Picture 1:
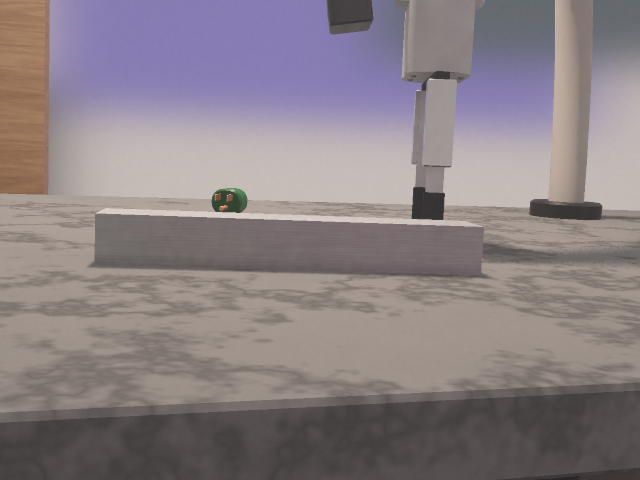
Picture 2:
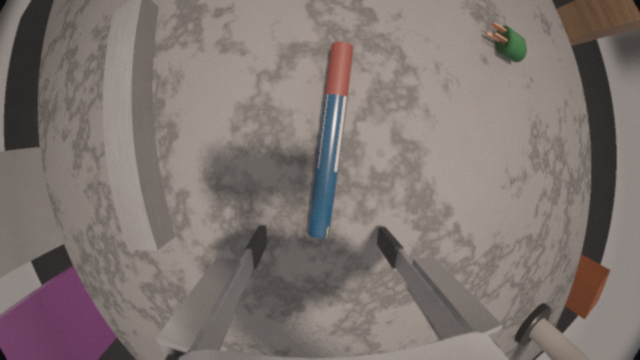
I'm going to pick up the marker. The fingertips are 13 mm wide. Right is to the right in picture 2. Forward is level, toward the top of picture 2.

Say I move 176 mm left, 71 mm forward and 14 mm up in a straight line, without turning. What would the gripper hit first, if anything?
The marker
